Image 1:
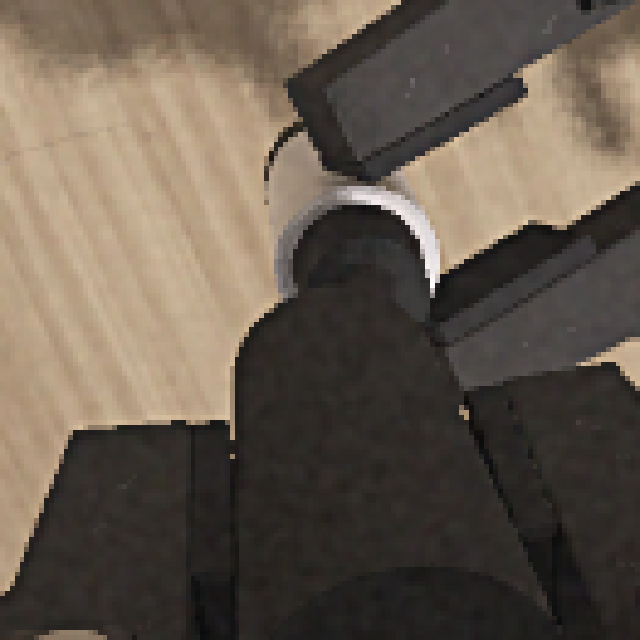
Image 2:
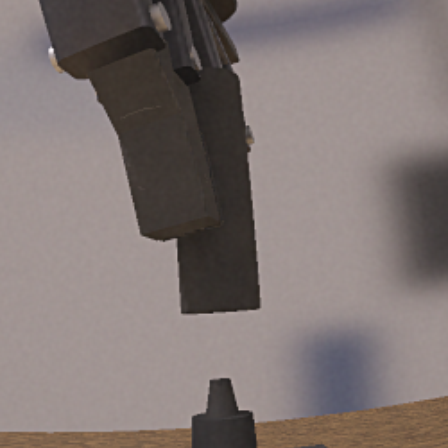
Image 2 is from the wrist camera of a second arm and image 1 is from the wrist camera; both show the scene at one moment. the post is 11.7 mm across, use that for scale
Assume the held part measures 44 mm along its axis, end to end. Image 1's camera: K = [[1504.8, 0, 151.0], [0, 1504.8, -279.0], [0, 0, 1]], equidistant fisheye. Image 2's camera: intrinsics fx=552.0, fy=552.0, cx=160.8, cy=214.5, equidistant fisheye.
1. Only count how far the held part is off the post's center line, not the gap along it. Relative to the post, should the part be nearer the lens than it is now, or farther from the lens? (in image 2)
Nearer
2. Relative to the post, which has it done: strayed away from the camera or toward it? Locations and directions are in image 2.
away
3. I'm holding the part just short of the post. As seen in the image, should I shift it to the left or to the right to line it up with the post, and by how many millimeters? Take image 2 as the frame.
To the left, 1.0 mm
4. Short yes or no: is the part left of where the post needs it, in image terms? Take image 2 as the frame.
No
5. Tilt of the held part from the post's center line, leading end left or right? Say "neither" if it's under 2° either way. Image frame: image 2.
neither
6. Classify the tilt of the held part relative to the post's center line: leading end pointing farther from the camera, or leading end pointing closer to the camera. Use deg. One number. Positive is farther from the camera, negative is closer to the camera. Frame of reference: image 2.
1
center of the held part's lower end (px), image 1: (334, 380)
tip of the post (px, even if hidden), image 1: (373, 321)
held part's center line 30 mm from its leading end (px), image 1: (377, 567)
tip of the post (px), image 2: (220, 379)
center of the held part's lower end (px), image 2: (221, 312)
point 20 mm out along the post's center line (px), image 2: (211, 264)
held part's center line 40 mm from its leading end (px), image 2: (204, 102)
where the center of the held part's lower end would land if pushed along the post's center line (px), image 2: (225, 377)
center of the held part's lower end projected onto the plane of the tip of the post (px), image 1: (324, 328)
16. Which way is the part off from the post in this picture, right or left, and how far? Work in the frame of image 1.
Left, 3.8 mm
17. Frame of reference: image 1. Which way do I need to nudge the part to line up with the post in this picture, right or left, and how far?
Right, 3.8 mm
